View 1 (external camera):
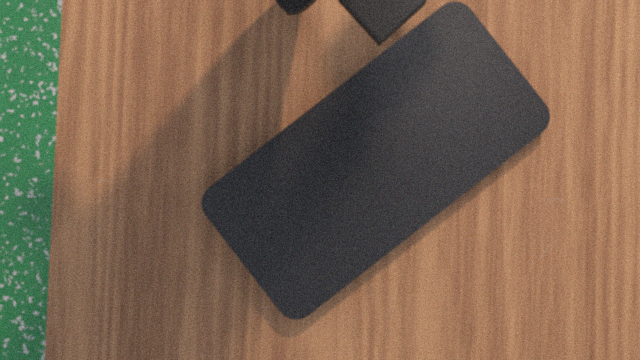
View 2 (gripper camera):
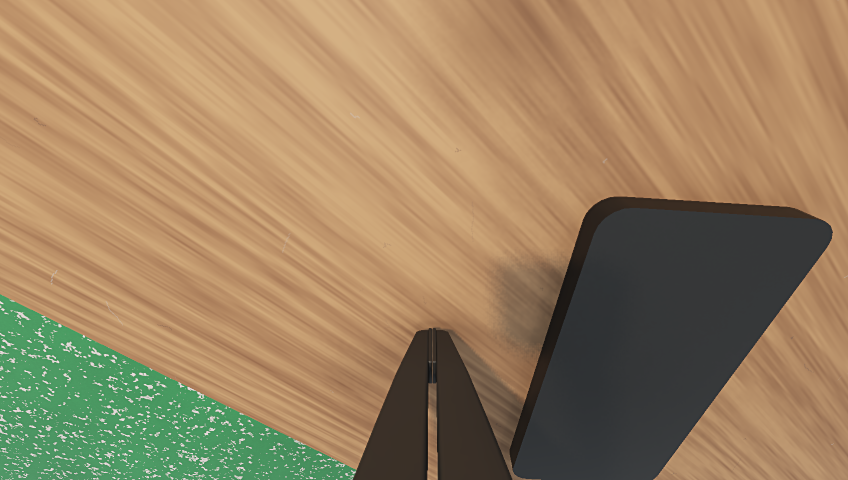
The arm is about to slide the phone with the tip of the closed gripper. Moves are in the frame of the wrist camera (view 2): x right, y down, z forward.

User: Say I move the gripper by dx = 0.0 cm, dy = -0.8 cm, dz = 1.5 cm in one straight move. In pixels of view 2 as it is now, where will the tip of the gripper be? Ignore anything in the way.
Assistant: (432, 306)

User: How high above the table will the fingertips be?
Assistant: -1.3 cm

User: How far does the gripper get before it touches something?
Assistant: About 0.6 cm
